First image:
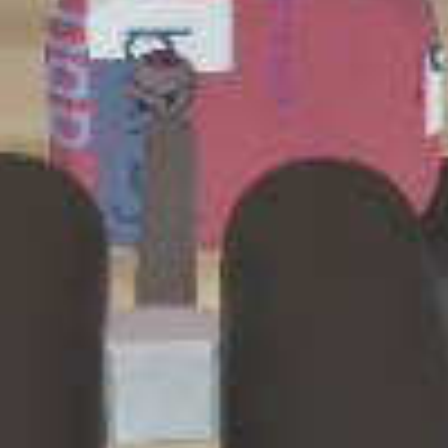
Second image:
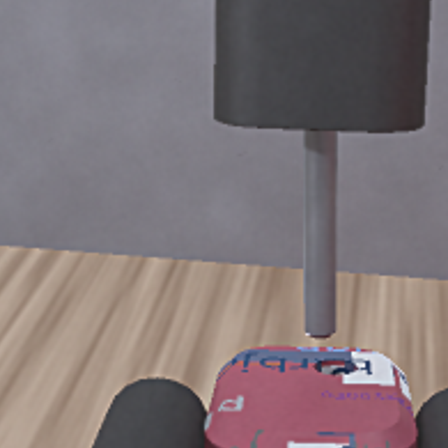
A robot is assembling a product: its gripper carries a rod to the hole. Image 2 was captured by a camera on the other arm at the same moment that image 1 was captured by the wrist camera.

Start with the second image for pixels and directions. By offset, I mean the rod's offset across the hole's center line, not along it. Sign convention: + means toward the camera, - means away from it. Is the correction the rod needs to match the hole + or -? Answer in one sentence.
The correction is -.
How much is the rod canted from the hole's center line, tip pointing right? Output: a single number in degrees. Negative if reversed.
1.2
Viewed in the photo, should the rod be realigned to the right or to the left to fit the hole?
Right
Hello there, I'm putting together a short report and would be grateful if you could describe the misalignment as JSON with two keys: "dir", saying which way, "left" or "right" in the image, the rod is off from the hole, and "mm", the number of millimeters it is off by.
{"dir": "left", "mm": 2.1}
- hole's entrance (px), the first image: [162, 83]
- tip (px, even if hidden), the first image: [171, 132]
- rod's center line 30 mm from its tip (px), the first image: [164, 344]
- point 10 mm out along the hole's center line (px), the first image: [161, 137]
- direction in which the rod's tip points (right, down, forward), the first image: [0.03, -0.26, 0.97]
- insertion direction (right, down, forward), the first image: [0.02, -0.24, 0.97]
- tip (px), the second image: [320, 335]
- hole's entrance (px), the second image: [335, 367]
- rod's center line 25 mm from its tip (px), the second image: [320, 138]
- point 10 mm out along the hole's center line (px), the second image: [337, 291]
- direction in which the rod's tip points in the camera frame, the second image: [0.00, 0.98, 0.18]
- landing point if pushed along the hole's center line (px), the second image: [319, 368]
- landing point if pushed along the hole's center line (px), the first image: [171, 108]
